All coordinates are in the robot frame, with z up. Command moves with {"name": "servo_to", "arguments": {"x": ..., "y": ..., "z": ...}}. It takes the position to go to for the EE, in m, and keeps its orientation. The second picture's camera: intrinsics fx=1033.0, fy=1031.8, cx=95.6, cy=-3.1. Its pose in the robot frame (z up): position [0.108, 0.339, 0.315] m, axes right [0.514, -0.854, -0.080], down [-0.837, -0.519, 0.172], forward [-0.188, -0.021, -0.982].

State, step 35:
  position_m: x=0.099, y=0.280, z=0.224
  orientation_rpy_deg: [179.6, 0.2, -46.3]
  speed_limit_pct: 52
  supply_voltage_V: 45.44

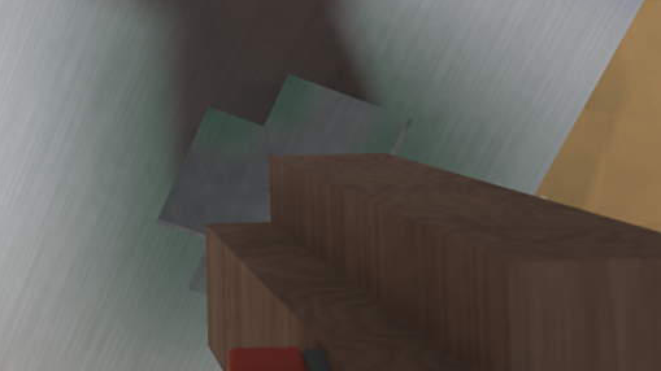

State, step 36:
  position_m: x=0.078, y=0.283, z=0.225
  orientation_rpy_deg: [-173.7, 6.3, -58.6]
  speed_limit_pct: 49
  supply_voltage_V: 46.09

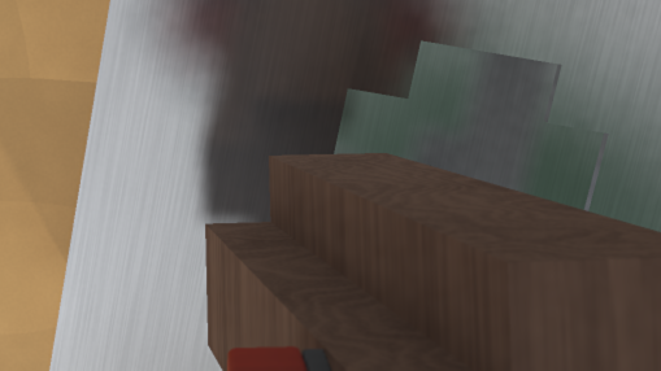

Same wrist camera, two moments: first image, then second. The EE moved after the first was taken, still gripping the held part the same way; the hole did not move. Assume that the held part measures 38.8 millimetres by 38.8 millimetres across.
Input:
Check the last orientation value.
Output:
[-173.7, 6.3, -58.6]
